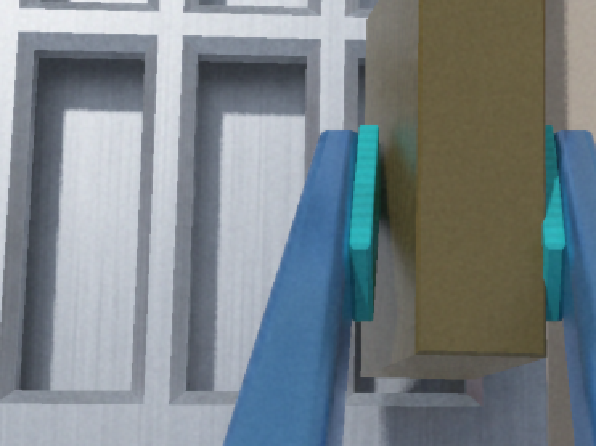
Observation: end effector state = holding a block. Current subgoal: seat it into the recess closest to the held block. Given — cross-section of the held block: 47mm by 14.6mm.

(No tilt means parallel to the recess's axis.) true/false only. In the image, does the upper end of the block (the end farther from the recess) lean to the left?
false
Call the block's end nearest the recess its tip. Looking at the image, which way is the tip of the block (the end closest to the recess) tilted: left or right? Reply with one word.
left
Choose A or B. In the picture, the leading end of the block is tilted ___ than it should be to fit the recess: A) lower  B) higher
B
